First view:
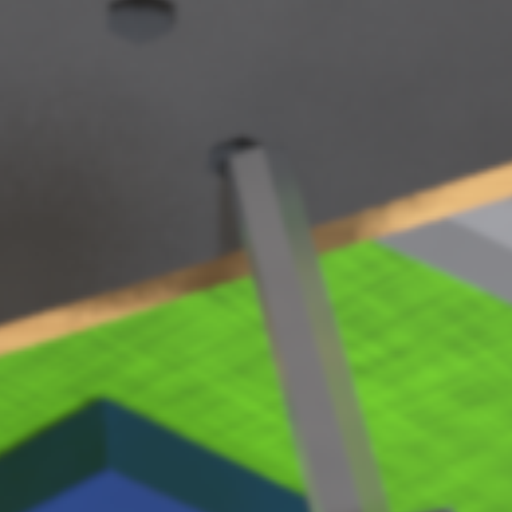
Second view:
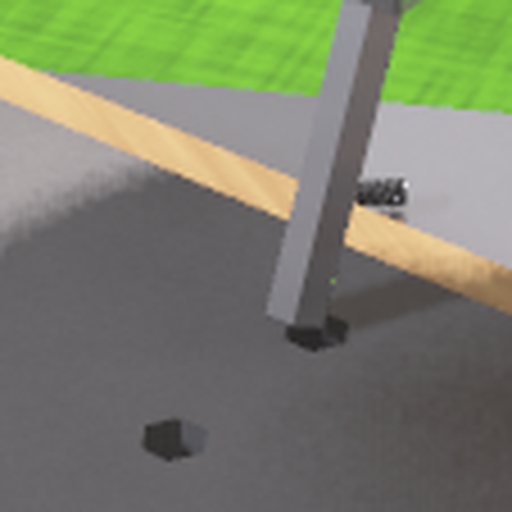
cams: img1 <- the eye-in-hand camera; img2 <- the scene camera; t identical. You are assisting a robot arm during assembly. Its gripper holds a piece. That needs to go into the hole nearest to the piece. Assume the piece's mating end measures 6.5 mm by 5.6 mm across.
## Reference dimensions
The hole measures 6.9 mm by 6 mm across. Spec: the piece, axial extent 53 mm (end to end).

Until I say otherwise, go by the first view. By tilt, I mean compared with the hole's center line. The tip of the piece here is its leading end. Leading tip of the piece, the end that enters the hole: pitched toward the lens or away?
Toward the lens

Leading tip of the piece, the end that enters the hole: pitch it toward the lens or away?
Away

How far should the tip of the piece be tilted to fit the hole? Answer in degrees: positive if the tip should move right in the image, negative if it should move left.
+5°

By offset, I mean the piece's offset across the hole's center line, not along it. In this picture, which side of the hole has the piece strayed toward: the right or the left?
It has strayed toward the right.

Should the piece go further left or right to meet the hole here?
left

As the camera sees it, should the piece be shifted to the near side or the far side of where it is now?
the far side
